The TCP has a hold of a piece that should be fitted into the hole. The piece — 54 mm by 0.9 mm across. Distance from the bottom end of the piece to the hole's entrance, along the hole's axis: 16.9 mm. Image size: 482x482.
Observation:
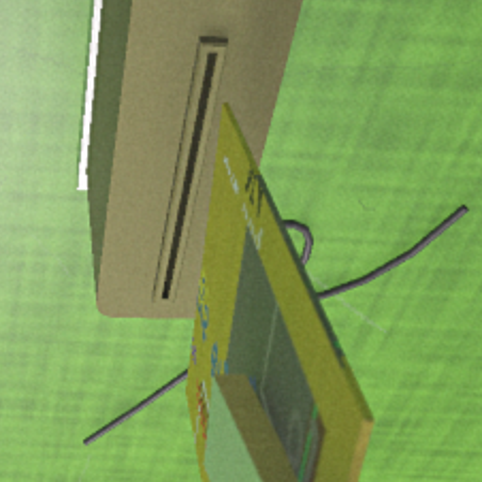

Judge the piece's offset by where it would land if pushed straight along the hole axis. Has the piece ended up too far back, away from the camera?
Yes
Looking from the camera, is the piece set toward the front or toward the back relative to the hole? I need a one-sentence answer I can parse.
It is set toward the back.
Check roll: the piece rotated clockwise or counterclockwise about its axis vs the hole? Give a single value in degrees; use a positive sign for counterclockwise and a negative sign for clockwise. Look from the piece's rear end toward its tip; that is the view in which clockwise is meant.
1
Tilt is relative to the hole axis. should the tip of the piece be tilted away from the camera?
no
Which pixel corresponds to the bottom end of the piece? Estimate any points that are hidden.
[204, 259]
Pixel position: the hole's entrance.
[186, 190]
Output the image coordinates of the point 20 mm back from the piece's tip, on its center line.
[219, 316]
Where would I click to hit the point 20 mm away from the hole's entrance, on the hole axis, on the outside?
[200, 264]
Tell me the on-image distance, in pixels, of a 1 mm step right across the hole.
5.6
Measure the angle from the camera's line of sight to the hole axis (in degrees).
39 degrees
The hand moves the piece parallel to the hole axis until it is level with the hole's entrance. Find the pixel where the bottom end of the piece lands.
[192, 197]
